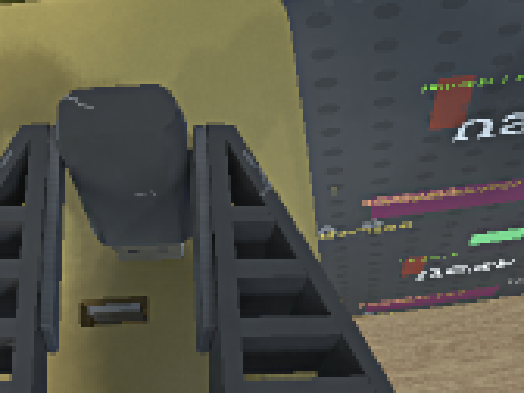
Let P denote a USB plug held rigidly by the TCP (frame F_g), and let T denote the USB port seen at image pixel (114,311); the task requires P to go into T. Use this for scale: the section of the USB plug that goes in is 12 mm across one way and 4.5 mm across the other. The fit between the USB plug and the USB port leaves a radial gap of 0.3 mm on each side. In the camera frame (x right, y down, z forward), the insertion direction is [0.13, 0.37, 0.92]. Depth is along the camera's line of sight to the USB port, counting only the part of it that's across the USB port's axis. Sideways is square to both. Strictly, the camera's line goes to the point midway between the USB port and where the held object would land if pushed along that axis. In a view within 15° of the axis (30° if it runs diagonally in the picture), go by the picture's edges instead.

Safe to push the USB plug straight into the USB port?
No. Swing the USB plug's rear end 2° left and 2° to the near side, pivoting on its tip. Move the USB plug 11.2 mm left and 7.0 mm to the near side. Then push it straight in.
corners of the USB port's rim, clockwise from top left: (79, 300), (147, 295), (149, 323), (80, 327)
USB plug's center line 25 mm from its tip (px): (137, 195)
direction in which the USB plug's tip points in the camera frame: [0.11, 0.42, 0.90]
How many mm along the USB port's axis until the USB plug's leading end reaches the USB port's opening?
Hard to tell when looking along the axis: about 0 to 12 mm. A side view would settle it.
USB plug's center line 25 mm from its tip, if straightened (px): (134, 203)
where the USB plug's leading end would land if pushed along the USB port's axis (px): (151, 251)
